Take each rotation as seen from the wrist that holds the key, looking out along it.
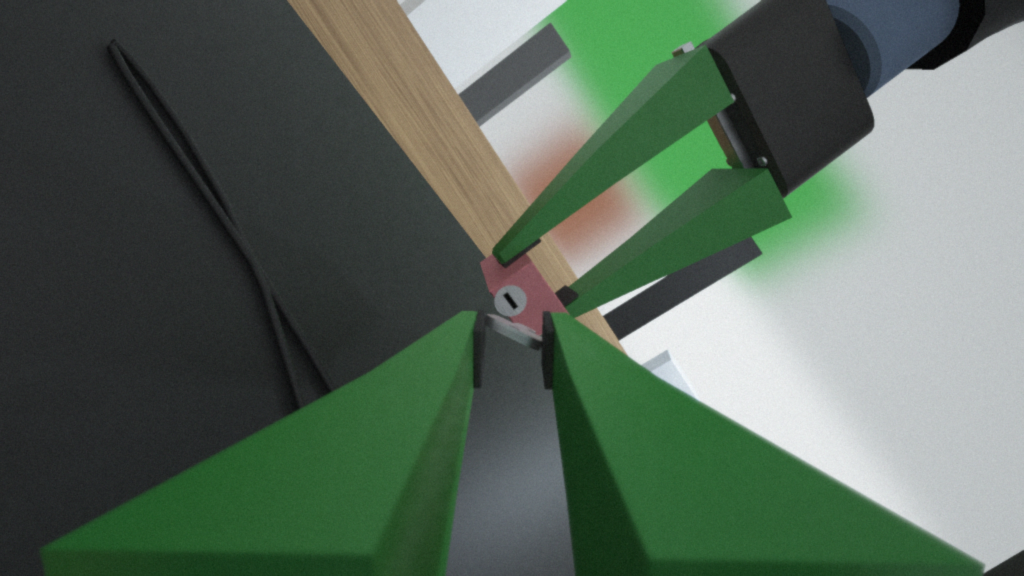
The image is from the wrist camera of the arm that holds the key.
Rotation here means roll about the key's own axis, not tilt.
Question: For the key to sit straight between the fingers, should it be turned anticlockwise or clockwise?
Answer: anticlockwise
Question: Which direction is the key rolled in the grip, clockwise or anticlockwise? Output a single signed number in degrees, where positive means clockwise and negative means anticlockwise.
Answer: 25
